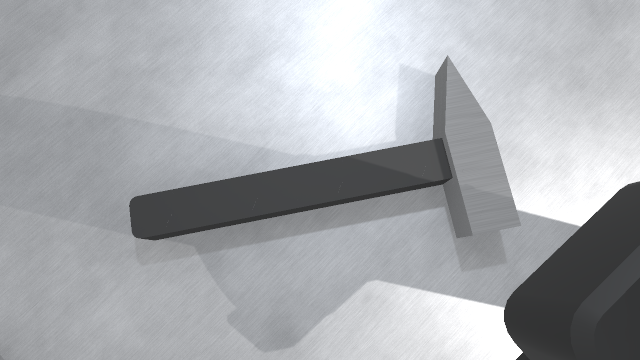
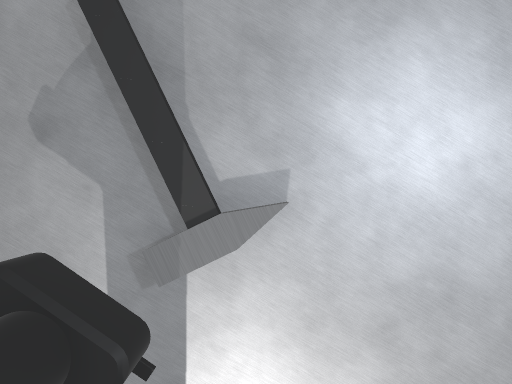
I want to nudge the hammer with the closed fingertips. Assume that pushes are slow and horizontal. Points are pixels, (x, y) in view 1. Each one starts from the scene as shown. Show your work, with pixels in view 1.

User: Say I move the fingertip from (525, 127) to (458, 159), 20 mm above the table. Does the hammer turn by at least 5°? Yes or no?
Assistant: Center of mass: (449, 165)
The line of the push goes through the center of mass.
That leaves almost no lever to turn it.
Answer: No

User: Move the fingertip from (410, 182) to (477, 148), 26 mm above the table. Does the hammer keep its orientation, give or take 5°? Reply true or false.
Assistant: Center of mass: (449, 165)
Looking along the push, its line passes 1 mm left of the center of mass.
That leaves almost no lever to turn it.
Answer: true
